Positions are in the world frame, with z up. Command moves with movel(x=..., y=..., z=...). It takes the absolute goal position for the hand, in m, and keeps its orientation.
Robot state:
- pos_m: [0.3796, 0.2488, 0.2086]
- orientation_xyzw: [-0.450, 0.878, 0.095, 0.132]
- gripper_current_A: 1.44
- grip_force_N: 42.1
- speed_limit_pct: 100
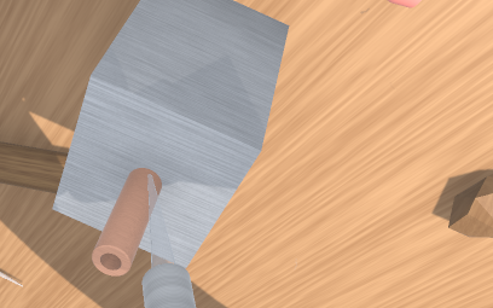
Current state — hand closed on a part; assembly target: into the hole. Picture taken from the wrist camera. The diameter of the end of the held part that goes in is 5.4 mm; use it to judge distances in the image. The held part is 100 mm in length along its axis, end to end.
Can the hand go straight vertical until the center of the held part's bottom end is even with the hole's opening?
movel(x=0.3796, y=0.2488, z=0.2074)

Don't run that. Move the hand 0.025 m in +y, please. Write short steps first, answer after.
Now at [0.3796, 0.2488, 0.2086]
Move by [0.0000, 0.0250, 0.0000]
x: 0.3796 + 0.0000 = 0.3796
y: 0.2488 + 0.0250 = 0.2738
z: 0.2086 + 0.0000 = 0.2086
Answer: movel(x=0.3796, y=0.2738, z=0.2086)
